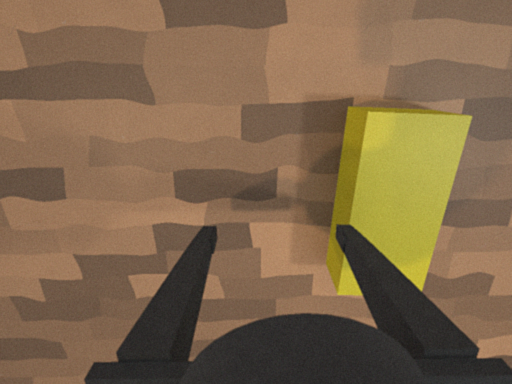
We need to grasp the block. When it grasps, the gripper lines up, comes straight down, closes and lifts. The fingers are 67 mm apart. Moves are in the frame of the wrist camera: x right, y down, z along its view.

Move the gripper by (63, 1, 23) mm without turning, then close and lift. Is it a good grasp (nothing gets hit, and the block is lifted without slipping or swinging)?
Yes

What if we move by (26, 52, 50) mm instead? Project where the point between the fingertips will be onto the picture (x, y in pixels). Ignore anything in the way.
(307, 292)

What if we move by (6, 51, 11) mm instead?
(284, 313)

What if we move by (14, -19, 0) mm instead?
(300, 198)

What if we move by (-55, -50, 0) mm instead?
(178, 142)
